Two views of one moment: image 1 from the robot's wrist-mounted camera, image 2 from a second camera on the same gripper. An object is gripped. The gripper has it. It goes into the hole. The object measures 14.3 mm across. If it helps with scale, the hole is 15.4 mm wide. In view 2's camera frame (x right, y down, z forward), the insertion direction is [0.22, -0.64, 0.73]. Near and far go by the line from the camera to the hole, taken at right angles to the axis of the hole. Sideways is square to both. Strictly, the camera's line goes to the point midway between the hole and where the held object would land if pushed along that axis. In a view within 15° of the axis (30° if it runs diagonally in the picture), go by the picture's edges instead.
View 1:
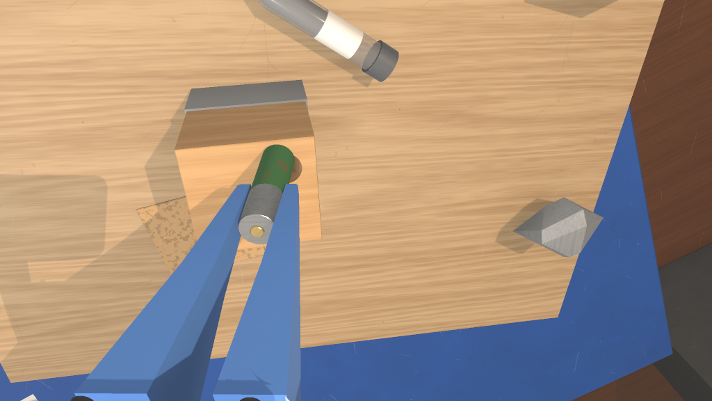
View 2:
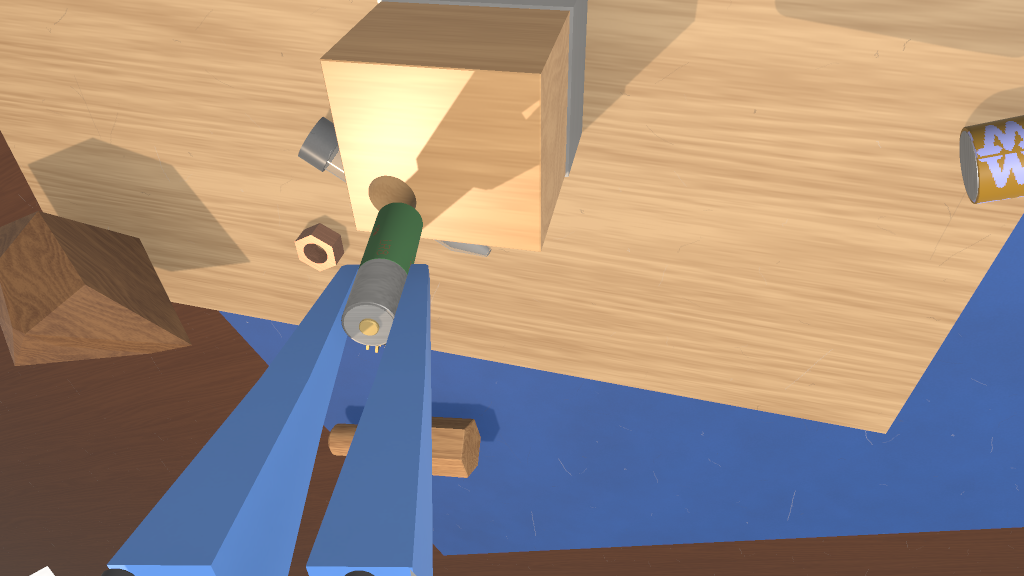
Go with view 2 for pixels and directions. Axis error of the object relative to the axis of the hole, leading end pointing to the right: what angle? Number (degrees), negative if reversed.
-7.3
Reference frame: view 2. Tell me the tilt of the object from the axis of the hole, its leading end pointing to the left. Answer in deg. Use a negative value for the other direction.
7.3
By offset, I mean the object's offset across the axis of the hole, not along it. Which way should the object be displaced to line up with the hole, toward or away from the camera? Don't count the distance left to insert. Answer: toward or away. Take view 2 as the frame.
toward
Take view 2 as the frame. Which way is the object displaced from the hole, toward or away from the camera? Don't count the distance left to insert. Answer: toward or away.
away
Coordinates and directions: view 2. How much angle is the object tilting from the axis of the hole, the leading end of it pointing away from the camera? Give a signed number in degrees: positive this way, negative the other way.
10.1
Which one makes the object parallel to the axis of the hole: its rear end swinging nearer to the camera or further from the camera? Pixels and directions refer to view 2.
Further
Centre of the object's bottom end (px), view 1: [278, 158]
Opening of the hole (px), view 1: [285, 168]
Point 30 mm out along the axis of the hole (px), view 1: [289, 203]
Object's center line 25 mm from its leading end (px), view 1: [269, 190]
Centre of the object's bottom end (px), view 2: [399, 222]
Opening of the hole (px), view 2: [392, 197]
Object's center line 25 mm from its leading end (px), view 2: [386, 268]
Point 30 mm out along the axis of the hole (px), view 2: [354, 257]
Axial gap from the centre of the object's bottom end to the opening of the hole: 2.5 mm
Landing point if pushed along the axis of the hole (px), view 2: [402, 217]
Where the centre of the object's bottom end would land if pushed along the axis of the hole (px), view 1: [278, 155]
